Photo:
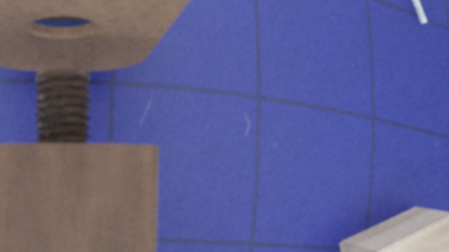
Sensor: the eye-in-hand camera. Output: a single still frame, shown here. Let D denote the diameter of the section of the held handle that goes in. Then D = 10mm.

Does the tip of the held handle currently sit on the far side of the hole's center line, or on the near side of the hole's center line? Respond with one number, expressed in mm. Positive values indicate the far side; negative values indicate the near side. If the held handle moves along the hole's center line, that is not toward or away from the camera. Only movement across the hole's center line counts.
3.1

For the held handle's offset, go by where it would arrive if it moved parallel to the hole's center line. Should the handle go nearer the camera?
Yes
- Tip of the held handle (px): (62, 75)
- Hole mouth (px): (62, 28)
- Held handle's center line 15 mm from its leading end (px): (62, 157)
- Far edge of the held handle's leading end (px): (62, 81)
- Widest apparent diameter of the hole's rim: 66 px
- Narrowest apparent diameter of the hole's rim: 20 px
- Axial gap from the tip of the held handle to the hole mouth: 8.0 mm
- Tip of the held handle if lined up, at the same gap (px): (62, 71)
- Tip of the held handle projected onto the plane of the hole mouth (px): (62, 33)
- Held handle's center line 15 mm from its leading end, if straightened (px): (62, 158)
